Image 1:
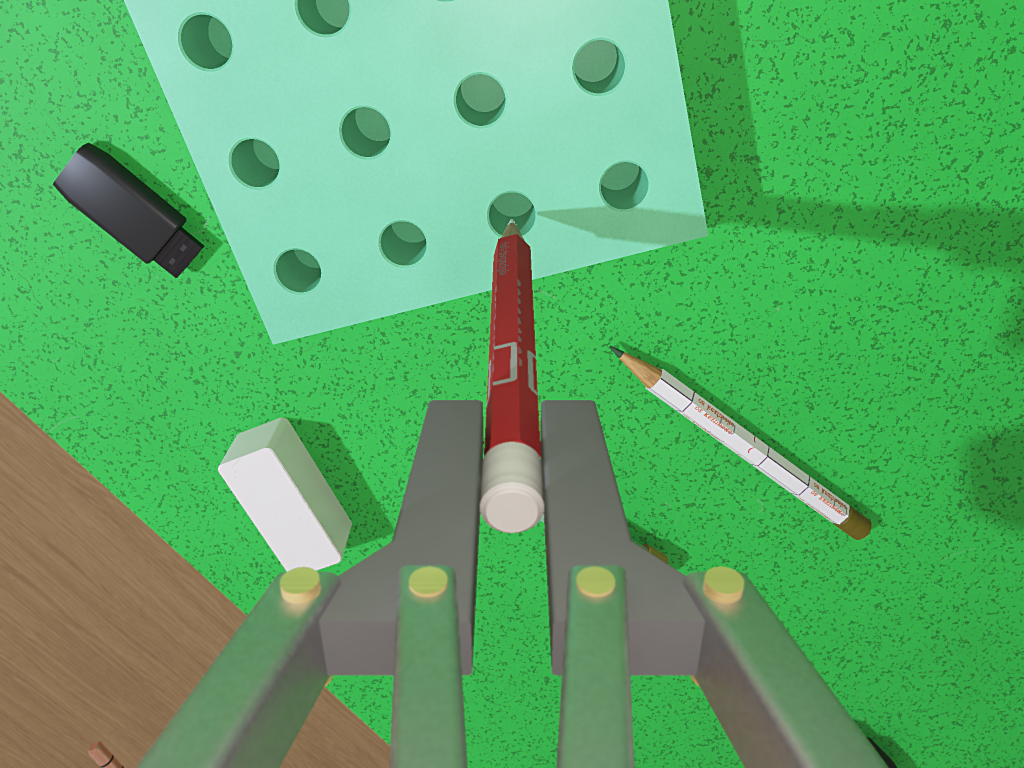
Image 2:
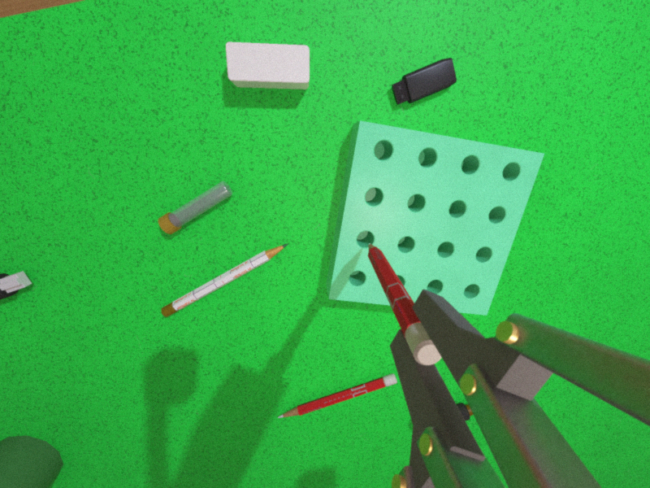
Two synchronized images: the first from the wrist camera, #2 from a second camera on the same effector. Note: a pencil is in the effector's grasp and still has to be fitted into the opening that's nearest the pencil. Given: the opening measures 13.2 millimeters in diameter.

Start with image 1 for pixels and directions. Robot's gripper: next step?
Swing the pencil's rear end 3.7° to the near side, pivoting on its leading end. Then guide it straight in.
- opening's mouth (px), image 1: x=512, y=216
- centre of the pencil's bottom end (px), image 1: x=511, y=220
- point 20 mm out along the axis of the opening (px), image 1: x=511, y=237
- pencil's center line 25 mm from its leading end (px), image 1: x=511, y=256
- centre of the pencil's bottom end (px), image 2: x=369, y=243
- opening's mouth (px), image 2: x=365, y=239
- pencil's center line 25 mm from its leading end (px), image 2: x=375, y=254
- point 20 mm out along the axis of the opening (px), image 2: x=371, y=248
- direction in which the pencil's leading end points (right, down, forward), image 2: [-0.01, -0.29, 0.96]
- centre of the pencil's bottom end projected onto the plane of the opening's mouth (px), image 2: x=366, y=240
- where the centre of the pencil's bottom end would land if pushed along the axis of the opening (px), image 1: x=512, y=212
